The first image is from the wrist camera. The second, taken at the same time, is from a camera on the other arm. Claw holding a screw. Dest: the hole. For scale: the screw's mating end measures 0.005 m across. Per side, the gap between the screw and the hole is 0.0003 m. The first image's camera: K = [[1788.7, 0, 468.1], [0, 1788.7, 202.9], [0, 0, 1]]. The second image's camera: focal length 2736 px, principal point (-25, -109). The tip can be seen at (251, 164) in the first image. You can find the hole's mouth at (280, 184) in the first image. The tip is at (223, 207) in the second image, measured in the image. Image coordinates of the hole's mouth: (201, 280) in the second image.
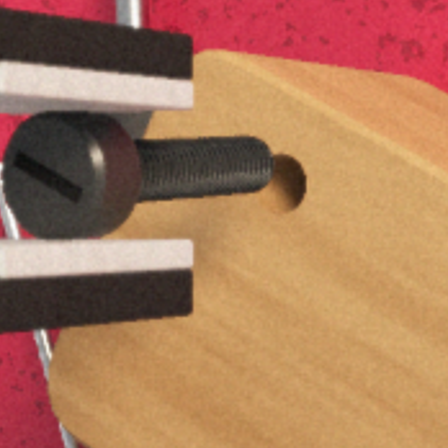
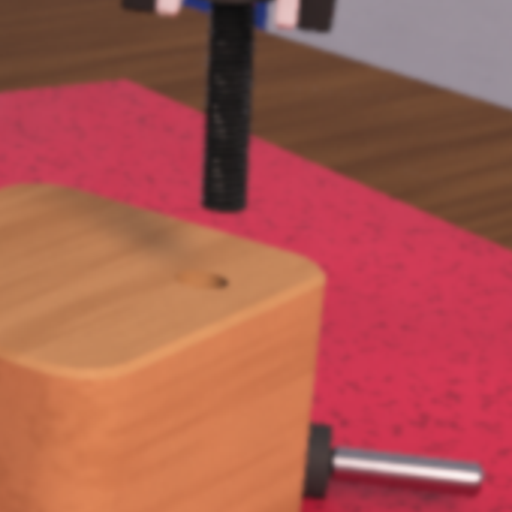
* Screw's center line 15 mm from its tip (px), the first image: (146, 170)
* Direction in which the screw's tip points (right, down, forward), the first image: [0.44, -0.05, 0.90]
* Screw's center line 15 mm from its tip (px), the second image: (230, 62)
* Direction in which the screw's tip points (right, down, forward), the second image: [-0.03, 0.98, 0.17]
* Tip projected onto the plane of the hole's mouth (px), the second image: (215, 289)
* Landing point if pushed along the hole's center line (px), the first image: (303, 166)

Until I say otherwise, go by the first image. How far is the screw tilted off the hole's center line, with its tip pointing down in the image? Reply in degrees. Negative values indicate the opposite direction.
-3

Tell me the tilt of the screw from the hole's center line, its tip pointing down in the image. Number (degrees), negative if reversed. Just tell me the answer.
-3

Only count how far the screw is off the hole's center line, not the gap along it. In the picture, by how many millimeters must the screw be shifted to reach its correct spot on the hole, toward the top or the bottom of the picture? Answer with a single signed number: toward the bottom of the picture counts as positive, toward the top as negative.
+1.7 mm

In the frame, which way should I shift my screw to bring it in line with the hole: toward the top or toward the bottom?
bottom

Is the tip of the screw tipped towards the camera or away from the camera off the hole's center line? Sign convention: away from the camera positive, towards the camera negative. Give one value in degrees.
-1

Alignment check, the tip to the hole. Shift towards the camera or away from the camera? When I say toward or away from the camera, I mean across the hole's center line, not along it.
Away

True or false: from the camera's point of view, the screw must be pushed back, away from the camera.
True
